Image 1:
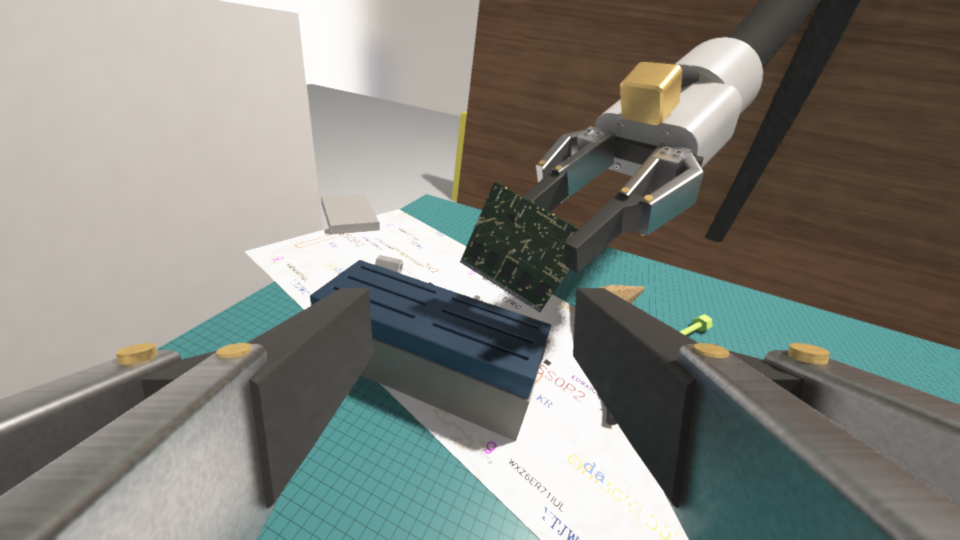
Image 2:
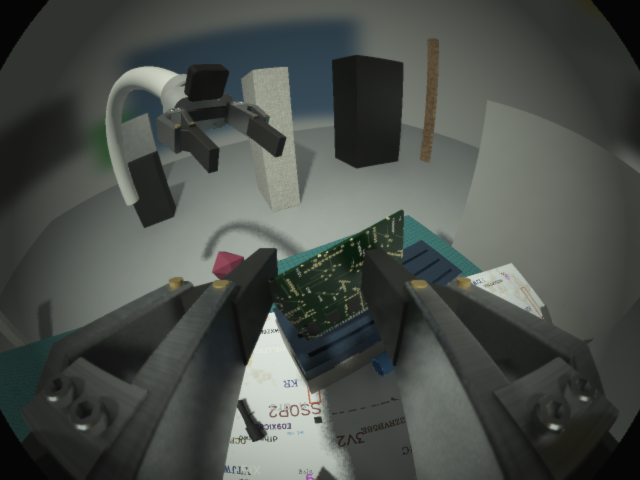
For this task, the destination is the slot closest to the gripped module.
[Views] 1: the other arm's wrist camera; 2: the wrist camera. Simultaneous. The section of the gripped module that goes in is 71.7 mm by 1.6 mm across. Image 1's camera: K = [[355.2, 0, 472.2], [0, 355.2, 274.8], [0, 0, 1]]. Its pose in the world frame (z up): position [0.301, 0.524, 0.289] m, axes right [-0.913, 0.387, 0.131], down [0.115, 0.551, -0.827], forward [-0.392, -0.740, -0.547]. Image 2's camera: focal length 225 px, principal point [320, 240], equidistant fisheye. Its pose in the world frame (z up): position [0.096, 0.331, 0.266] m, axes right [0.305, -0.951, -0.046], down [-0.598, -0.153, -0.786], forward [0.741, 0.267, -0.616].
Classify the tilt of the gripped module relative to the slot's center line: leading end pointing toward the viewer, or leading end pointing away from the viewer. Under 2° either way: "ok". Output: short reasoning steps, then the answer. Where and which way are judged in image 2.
Leading end at [356, 315]
50 mm back along its center line: [344, 272]
If it were straight, that would be at [363, 260]
The difference has a component of 12.1 px toward the viewer
At about 1.43 px/mm, that's 12.1 / 1.43 = 8.5 mm
Its back end leans asin(8.5 / 50) = 10° that way, so its leading end points away from the viewer
=> Away
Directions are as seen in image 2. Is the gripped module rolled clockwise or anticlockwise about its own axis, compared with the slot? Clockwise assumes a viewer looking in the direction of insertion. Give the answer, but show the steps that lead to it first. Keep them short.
Across its leading end, its midline runs from [310, 340] to [398, 289]
Matched to the slot, that would run from [312, 343] to [395, 286]
So it's rolled about 4° clockwise
=> Clockwise
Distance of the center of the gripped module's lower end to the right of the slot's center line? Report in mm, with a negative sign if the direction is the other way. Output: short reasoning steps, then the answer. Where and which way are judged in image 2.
Leading end at [356, 315], slot at [353, 333]
Gap along the axis ≈ 25.1 mm
Pushed straight in, it lands at [353, 332]
Its miss has a component of 0.5 px to the right
Scale that way ≈ 1.33 px/mm
Offset = 0.5 / 1.33 = 0.4 mm
=> 0.4
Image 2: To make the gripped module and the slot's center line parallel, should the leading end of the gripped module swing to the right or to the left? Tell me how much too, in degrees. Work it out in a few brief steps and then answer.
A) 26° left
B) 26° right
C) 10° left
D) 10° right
Leading end at [356, 315]
50 mm back along its center line: [344, 272]
If it were straight, that would be at [363, 260]
The difference has a component of 17.1 px to the left
At about 2.02 px/mm, that's 17.1 / 2.02 = 8.5 mm
Its back end leans asin(8.5 / 50) = 10° that way, so its leading end points to the right
=> C
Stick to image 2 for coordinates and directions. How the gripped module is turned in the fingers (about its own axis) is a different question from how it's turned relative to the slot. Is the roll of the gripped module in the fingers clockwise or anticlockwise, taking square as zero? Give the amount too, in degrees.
Anticlockwise, 25°
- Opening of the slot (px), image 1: [494, 312]
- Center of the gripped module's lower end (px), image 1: [499, 286]
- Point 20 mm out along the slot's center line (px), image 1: [498, 292]
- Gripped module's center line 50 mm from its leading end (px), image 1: [528, 233]
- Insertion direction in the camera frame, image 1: [-0.13, 0.83, 0.55]
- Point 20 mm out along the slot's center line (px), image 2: [355, 319]
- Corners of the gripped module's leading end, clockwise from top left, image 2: [309, 339], [397, 288], [398, 289], [310, 341]
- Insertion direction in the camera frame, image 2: [0.05, 0.79, 0.62]
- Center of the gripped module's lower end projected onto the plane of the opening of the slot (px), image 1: [493, 312]
